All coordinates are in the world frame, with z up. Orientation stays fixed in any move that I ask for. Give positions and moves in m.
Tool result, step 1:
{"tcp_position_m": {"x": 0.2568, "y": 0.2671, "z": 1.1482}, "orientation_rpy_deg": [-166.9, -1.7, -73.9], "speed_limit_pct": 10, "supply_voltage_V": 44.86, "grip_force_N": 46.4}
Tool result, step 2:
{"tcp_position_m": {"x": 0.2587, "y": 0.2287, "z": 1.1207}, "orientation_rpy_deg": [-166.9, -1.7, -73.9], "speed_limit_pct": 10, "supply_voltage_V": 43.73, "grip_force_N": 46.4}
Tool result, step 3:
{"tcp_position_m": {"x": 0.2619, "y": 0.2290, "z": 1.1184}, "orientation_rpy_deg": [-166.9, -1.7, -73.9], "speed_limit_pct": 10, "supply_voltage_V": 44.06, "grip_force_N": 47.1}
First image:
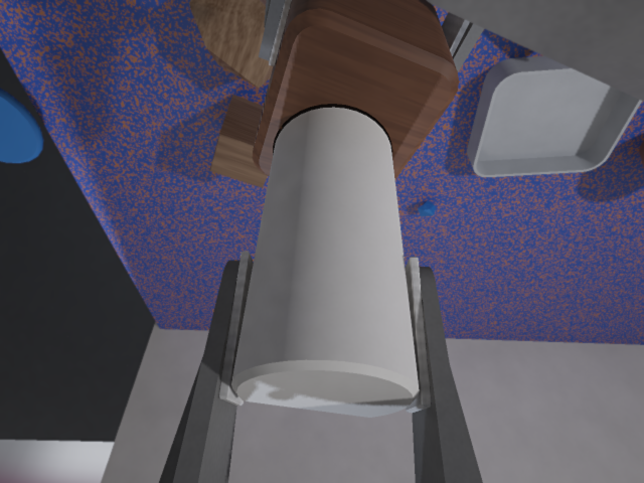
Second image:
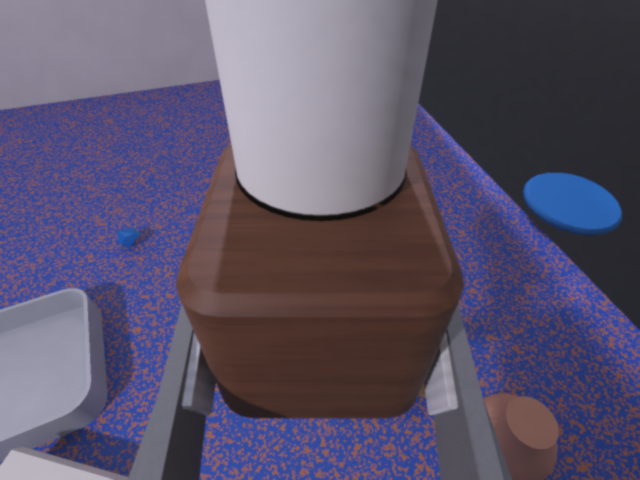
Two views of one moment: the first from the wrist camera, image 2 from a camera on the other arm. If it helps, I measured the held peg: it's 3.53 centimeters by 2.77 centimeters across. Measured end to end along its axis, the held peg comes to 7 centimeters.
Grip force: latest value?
47.1 N
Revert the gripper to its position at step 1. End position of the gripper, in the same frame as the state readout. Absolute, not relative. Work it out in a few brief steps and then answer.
Now at {"x": 0.2619, "y": 0.2290, "z": 1.1184}
Move by {"x": -0.0051, "y": 0.0381, "z": 0.0298}
x: 0.2619 - 0.0051 = 0.2568
y: 0.2290 + 0.0381 = 0.2671
z: 1.1184 + 0.0298 = 1.1482
Answer: {"x": 0.2568, "y": 0.2671, "z": 1.1482}
